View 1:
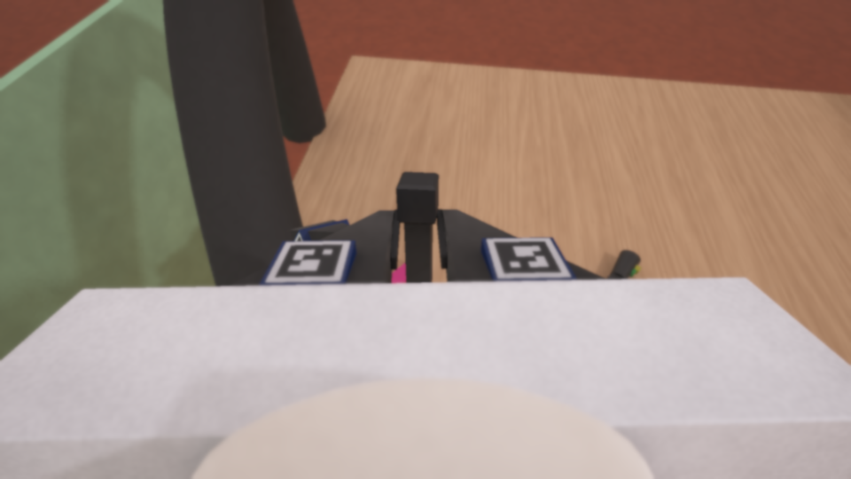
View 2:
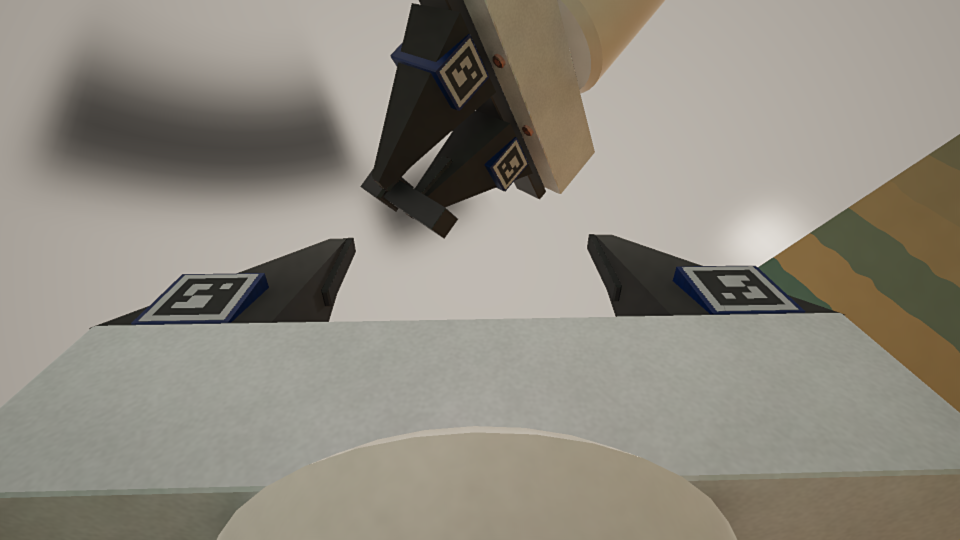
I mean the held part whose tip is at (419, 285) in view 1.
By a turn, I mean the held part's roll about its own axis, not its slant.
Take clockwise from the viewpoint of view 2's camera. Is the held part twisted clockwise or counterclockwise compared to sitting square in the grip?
Counterclockwise

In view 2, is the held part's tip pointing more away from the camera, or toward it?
Toward

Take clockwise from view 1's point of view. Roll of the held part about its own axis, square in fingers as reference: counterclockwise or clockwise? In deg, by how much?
Clockwise, 8 degrees

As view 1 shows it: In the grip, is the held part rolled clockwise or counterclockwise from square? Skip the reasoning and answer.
Clockwise

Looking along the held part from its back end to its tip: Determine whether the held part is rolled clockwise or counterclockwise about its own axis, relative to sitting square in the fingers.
Clockwise
